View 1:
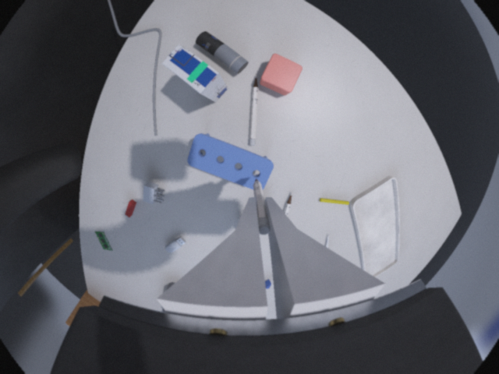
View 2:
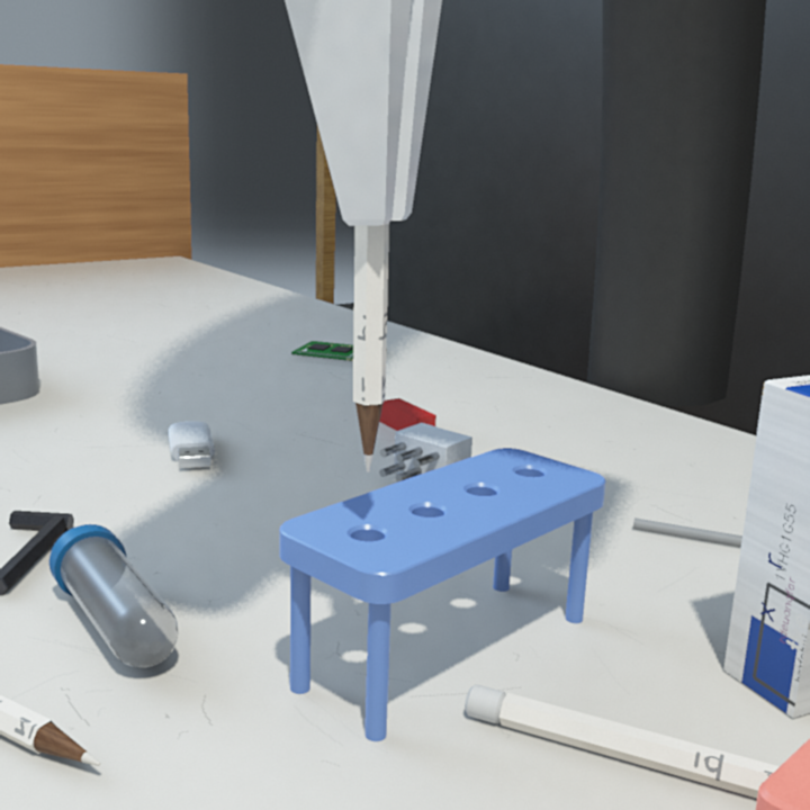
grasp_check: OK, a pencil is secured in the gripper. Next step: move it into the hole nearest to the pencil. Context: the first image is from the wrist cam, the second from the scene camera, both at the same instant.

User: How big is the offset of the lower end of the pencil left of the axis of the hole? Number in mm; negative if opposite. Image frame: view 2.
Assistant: 0
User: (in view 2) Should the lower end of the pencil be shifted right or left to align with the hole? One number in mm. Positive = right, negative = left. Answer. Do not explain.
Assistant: 0
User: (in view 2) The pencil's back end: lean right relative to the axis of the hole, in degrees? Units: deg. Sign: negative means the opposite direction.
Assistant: -1
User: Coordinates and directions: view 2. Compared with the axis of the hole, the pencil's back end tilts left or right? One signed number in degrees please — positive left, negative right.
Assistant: 1
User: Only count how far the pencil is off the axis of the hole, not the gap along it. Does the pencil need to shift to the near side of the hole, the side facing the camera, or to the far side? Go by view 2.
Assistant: near
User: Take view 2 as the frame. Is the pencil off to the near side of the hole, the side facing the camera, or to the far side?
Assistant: far
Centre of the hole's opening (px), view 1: (256, 173)
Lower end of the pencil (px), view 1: (256, 178)
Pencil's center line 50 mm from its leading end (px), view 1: (259, 200)
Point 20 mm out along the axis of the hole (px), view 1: (257, 179)
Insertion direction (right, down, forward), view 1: [-0.01, -0.35, 0.94]
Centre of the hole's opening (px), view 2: (367, 532)
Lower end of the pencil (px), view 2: (368, 471)
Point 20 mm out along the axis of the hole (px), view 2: (370, 451)
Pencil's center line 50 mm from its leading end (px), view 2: (371, 251)
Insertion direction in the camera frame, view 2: [-0.03, 0.96, 0.28]
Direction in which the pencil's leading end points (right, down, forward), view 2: [-0.03, 0.96, 0.29]
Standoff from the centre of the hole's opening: 15 mm
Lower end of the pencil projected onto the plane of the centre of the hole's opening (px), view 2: (366, 531)
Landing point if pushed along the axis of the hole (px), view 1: (255, 174)
